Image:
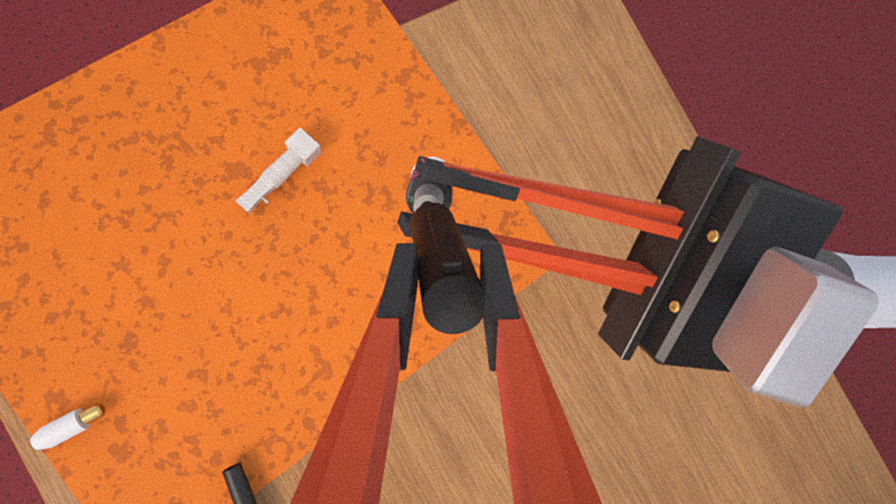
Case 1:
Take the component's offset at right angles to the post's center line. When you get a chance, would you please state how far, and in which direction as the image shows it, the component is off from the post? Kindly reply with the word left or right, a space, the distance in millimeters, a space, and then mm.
right 2.3 mm
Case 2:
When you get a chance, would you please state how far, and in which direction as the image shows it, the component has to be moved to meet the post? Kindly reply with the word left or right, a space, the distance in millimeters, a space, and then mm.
left 2.3 mm
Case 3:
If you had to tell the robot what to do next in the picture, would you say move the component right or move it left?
I'd say move it left.
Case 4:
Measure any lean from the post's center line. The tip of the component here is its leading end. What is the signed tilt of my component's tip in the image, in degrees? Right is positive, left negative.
-6°
